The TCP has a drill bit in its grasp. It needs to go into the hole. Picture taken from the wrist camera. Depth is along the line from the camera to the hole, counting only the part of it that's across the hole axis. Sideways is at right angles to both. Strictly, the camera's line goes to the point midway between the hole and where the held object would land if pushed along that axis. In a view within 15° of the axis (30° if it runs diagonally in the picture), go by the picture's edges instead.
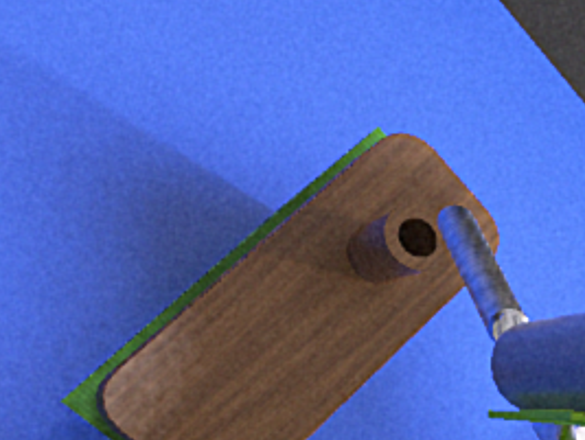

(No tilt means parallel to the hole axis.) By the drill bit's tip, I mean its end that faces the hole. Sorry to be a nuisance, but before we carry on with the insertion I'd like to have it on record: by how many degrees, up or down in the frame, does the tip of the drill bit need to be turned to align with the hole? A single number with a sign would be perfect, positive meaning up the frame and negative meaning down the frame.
-26°
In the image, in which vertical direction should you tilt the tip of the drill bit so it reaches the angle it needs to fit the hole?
Down
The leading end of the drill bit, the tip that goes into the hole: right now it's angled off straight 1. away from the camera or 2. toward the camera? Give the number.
1
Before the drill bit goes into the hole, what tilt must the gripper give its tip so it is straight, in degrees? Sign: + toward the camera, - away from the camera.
+21°
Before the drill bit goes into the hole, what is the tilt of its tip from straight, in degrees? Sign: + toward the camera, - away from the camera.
-21°
